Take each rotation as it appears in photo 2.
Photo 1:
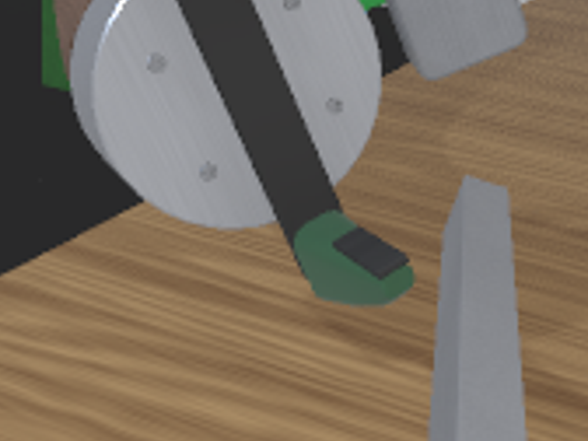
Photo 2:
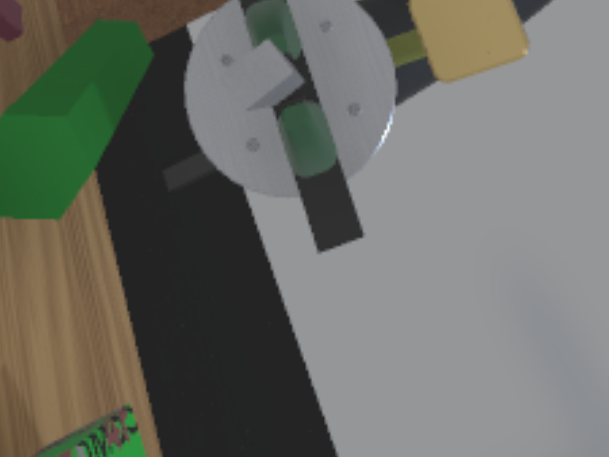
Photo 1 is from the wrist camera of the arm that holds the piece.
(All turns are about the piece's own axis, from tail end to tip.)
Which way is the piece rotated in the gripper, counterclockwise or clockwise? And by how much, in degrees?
19° counterclockwise

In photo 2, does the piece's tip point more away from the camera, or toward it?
toward

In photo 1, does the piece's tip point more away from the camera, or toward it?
away

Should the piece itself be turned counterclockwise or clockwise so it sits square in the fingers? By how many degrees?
19° clockwise
